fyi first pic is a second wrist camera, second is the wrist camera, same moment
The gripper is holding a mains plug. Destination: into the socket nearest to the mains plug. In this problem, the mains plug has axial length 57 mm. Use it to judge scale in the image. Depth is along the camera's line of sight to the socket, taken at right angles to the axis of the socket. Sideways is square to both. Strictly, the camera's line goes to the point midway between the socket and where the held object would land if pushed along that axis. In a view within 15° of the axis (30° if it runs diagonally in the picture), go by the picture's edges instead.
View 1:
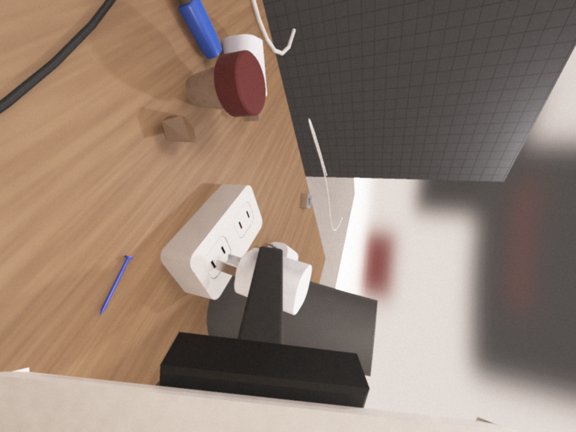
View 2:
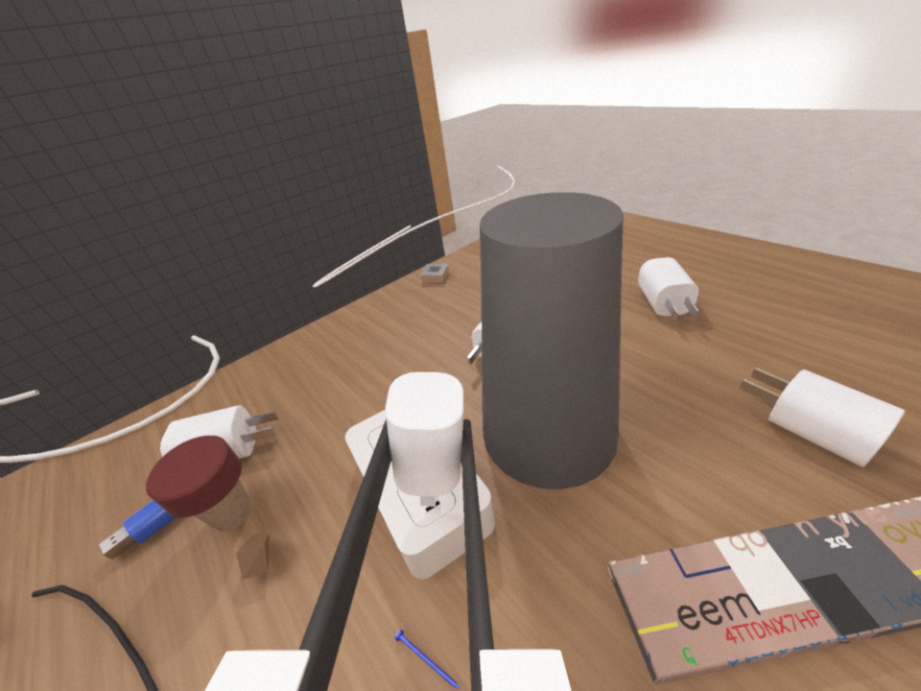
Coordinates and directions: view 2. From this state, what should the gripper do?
Tilt the mains plug's back end 9° left, pivoting on its tip. Twist it 31° counterclockwise, as seen from its back end. Shift the mains plug 1.6 mm left and 1.4 mm away from the camera. Then guide it straight in.
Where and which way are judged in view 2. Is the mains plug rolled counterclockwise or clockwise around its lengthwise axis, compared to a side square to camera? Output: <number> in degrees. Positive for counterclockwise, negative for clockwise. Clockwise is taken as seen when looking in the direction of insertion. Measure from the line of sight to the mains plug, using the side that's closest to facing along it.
-5
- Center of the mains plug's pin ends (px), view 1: (222, 261)
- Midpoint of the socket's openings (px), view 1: (218, 257)
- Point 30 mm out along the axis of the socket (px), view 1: (257, 264)
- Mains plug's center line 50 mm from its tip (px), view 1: (292, 285)
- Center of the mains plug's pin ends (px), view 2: (428, 492)
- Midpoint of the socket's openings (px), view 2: (426, 495)
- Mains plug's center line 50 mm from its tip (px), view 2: (425, 412)
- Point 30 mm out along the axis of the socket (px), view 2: (412, 454)
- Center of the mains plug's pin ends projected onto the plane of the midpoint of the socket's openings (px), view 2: (430, 496)
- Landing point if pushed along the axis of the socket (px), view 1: (217, 260)
